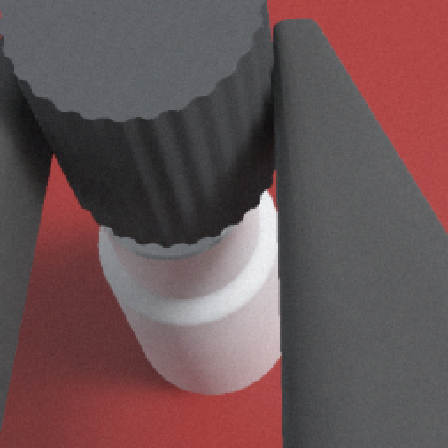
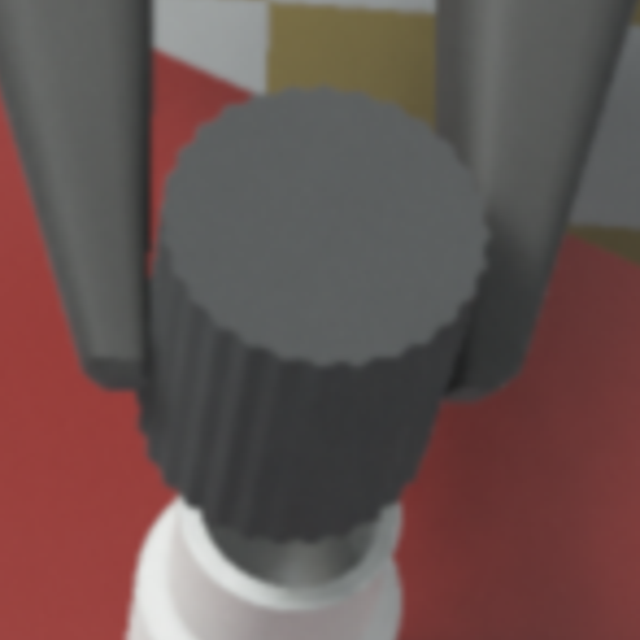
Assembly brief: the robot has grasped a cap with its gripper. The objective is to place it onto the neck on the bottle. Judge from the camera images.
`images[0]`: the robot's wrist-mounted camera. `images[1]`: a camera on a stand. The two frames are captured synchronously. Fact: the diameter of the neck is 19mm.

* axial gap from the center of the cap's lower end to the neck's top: 14.6 mm
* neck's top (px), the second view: (289, 505)
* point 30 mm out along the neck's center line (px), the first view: (133, 62)
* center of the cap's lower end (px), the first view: (173, 140)
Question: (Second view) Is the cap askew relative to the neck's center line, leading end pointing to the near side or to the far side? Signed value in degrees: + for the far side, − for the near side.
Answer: 0
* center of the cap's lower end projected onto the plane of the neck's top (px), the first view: (188, 192)
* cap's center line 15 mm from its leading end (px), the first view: (153, 76)
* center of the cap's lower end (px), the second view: (282, 410)
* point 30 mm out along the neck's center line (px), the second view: (330, 335)
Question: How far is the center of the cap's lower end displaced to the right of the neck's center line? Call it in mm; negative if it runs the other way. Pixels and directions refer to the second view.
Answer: -2.3
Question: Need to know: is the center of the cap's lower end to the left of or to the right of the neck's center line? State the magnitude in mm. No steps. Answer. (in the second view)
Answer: left, 2.3 mm
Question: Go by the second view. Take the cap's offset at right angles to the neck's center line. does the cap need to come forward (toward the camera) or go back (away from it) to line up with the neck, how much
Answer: forward, 1.0 mm
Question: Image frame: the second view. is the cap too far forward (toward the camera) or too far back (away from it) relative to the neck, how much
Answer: too far back, 1.0 mm
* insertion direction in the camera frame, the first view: [0.08, 0.54, 0.84]
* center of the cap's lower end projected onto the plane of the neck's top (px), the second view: (265, 488)
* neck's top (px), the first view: (171, 182)
